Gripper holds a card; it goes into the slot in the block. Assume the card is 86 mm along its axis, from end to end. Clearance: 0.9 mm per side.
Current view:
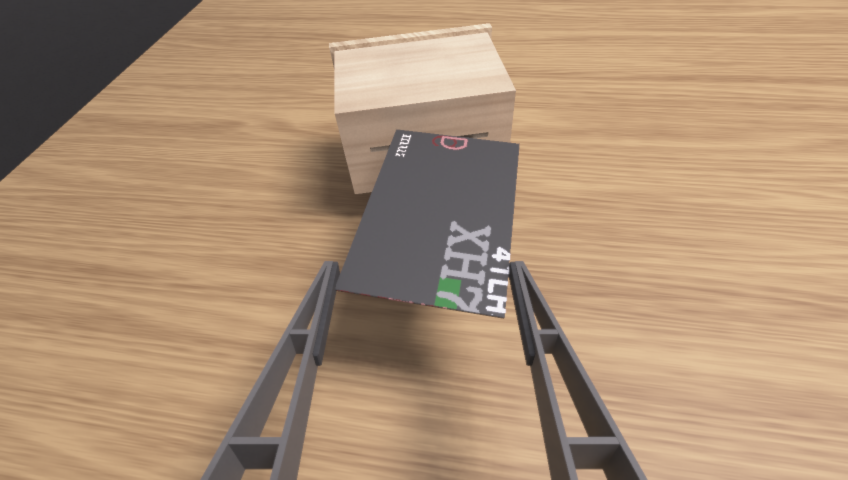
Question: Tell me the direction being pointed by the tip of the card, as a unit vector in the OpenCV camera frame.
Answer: [0.19, -0.75, 0.63]
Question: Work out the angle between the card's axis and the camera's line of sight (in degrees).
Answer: 37
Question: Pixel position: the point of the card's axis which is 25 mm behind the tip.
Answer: (447, 174)
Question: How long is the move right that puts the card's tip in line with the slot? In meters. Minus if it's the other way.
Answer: -0.0124
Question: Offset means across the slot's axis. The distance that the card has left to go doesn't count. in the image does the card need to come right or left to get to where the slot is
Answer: left
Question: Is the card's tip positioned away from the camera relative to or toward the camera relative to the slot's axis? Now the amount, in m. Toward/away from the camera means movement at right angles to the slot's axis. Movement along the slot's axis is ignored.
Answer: 0.0081 m toward
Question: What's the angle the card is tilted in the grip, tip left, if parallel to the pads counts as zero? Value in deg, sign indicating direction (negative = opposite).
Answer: -11
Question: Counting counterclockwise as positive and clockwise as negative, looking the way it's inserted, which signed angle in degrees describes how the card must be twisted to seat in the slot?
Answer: 4°
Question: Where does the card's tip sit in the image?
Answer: (456, 136)
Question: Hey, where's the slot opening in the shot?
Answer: (429, 142)
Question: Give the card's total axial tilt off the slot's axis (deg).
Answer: 18
